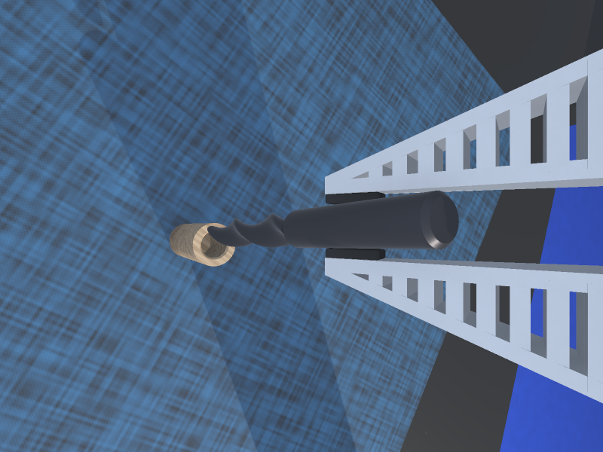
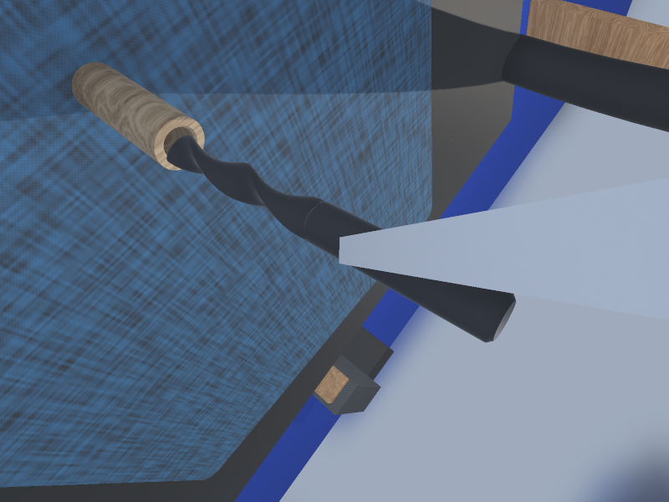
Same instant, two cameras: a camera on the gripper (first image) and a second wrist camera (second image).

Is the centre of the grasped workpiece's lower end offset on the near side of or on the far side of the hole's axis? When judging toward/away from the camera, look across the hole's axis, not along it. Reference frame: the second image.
near side
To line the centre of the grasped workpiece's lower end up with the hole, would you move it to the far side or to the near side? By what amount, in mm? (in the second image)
4.9 mm to the far side
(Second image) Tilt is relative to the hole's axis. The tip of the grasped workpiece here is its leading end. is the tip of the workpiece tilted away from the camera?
yes
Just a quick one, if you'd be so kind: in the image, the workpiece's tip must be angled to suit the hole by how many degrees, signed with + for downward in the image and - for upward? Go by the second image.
-5°
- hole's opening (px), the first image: [214, 244]
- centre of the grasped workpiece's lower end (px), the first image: [218, 233]
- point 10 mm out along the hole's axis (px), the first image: [221, 245]
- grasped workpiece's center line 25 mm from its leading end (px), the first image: [243, 232]
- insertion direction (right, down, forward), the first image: [-0.48, 0.00, 0.88]
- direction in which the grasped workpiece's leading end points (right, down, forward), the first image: [-0.56, 0.04, 0.82]
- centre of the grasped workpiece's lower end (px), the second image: [178, 148]
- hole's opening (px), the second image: [180, 144]
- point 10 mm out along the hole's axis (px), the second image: [197, 156]
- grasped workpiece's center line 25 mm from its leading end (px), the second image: [225, 173]
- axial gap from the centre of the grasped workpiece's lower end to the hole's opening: 6.3 mm
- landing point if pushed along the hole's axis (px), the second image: [168, 141]
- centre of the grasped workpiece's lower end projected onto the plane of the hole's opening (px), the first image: [214, 233]
